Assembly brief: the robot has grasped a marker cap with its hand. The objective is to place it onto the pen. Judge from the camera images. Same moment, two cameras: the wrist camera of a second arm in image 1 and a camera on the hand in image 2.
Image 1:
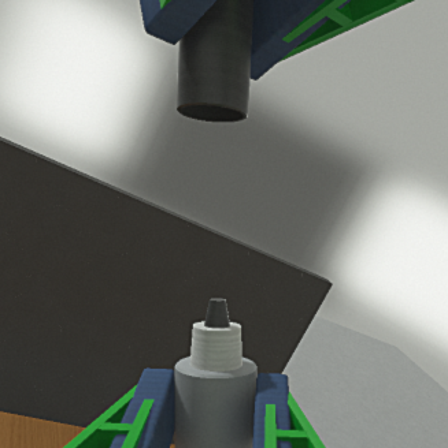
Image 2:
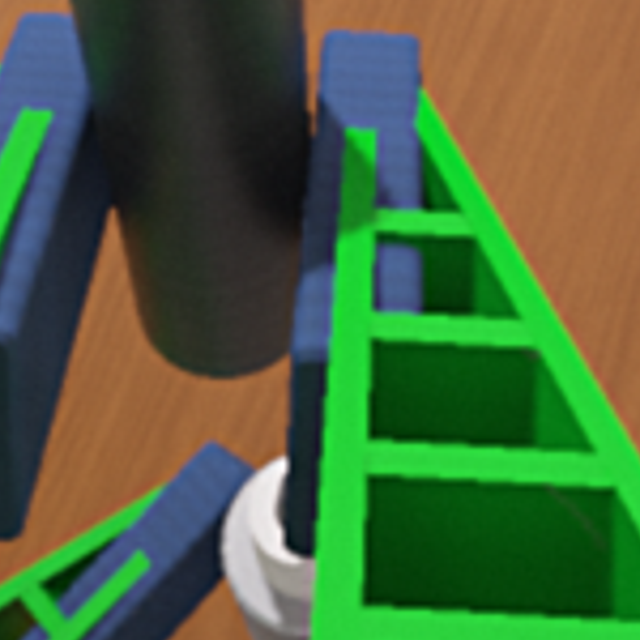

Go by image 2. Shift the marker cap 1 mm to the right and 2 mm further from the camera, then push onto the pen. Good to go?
Not yet. That move goes the wrong way. Swing the marker cap's back end 4° to the left, pivoting on its leading end. Move the marker cap 1 mm to the right and 2 mm nearer to the camera. Then slide it straight on.

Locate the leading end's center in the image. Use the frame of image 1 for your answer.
(212, 114)

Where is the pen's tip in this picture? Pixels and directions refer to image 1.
(217, 299)

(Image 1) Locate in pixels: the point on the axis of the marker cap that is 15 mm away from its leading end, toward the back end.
(215, 45)

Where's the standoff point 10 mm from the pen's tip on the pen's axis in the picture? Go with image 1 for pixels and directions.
(218, 259)

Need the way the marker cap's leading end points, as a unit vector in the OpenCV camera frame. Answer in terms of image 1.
[-0.06, 0.99, 0.13]

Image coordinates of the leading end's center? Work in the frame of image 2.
(228, 294)

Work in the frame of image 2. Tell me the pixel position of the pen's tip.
(296, 485)

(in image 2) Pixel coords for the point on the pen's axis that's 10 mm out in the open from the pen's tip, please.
(286, 450)

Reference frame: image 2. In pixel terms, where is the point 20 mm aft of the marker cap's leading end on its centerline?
(212, 174)

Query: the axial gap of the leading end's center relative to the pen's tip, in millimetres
44

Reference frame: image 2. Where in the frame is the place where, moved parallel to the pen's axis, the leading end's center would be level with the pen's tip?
(281, 475)

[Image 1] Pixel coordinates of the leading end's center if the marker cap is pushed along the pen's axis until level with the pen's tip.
(209, 299)
